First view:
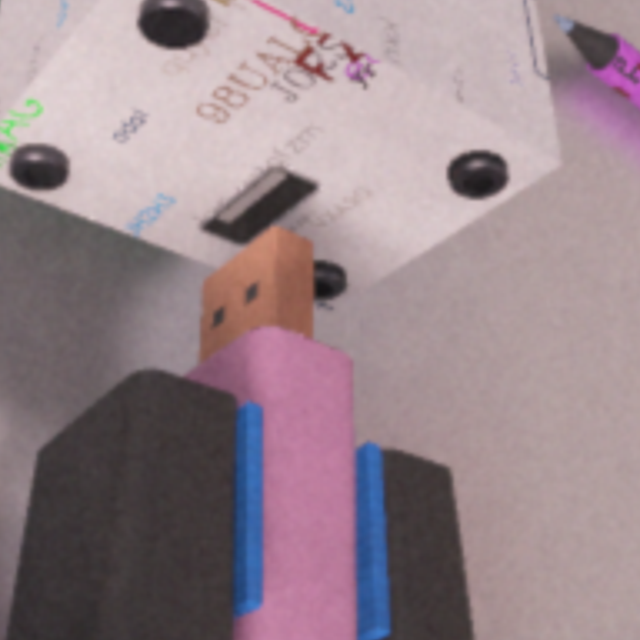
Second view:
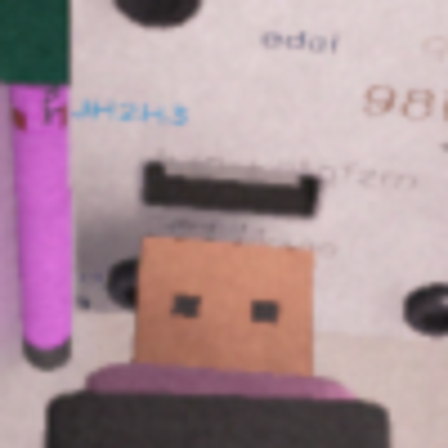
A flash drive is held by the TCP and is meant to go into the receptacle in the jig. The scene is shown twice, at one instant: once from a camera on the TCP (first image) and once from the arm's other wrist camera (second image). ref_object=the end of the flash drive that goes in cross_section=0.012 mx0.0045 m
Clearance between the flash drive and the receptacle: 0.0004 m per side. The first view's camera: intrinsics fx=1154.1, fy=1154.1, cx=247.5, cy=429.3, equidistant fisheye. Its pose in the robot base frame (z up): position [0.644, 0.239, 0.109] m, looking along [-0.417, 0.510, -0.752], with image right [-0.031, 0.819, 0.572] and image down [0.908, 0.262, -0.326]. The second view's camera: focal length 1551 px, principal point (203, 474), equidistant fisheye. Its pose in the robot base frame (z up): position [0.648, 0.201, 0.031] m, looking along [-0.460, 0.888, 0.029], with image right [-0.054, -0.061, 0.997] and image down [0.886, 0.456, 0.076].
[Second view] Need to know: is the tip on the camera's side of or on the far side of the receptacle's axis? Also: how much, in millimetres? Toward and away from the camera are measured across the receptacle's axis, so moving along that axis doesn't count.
0.0 mm
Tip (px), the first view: (256, 260)
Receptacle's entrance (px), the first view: (258, 207)
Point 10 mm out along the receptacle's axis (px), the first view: (255, 296)
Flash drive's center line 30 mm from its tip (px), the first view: (248, 569)
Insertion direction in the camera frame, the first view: [0.03, -0.91, 0.42]
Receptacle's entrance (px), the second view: (230, 190)
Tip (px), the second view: (226, 258)
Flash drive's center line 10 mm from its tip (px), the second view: (220, 380)
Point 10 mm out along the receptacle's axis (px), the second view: (224, 304)
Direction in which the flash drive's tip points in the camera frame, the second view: [0.05, -0.89, 0.45]
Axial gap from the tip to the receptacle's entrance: 6.1 mm
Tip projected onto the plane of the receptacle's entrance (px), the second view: (230, 190)
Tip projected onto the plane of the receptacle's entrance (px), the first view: (258, 207)
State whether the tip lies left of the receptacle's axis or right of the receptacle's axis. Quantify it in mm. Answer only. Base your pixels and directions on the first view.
0.0 mm
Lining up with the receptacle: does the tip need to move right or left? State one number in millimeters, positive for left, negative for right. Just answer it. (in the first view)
0.0
